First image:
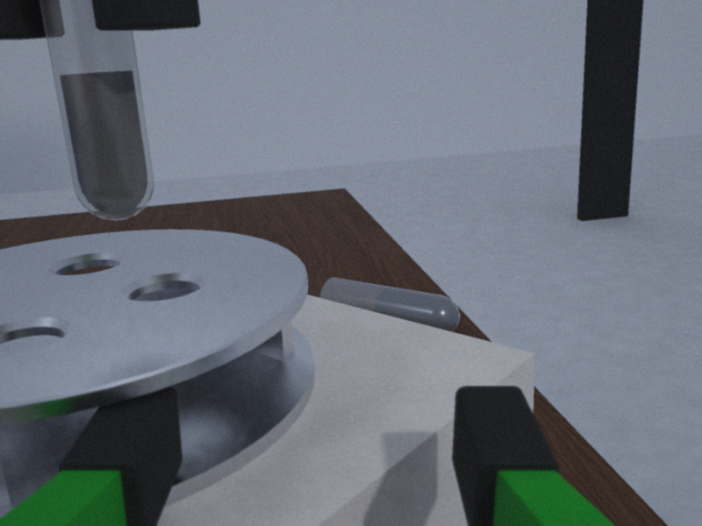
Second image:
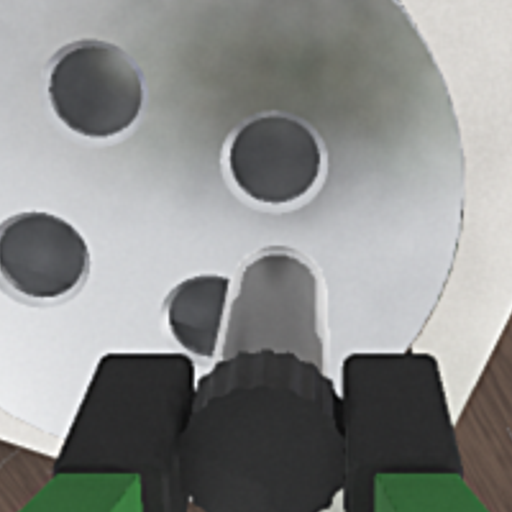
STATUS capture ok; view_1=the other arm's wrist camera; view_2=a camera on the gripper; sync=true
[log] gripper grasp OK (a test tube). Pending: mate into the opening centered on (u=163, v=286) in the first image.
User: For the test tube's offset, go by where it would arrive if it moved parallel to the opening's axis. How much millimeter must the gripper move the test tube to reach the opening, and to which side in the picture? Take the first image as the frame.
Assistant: 5.7 mm to the right
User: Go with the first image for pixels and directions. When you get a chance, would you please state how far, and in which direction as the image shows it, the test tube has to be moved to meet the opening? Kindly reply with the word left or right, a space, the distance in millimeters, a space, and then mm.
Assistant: right 5.7 mm
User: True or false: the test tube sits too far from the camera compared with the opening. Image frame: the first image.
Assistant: False
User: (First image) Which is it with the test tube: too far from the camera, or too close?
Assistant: Too close to the camera, 9.5 mm.
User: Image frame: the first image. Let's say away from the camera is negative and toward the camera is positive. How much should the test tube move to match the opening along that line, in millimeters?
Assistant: -9.5 mm
